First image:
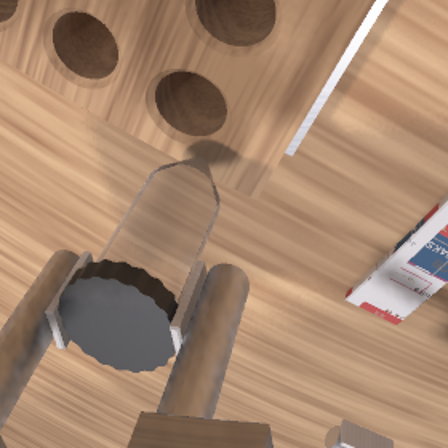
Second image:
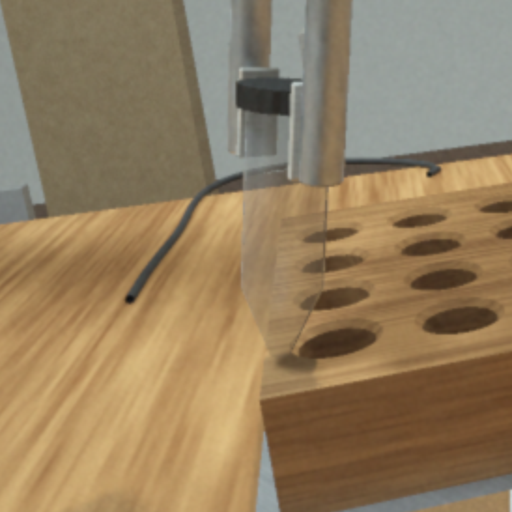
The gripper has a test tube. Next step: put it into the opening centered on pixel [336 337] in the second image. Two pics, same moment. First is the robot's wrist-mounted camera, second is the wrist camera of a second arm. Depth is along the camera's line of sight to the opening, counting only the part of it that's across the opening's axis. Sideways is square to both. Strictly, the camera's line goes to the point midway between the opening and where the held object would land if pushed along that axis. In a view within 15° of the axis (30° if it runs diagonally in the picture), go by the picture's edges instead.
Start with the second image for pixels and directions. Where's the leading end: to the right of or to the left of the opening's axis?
left
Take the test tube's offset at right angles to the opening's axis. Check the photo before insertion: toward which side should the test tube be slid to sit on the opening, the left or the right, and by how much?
The right, 13.1 mm
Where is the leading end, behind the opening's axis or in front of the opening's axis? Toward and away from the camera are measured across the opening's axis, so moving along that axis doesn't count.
in front
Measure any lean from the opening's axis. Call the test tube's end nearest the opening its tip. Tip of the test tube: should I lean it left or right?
Right.
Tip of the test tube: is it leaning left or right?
Left.
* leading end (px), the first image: (199, 164)
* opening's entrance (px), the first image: (187, 108)
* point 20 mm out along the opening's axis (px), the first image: (157, 159)
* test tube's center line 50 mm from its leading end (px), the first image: (135, 289)
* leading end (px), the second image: (280, 353)
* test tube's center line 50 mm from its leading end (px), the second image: (288, 135)
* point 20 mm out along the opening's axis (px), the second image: (324, 257)
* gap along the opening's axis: 2.1 mm
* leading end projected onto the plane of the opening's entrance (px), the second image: (281, 362)
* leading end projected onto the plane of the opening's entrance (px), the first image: (202, 159)
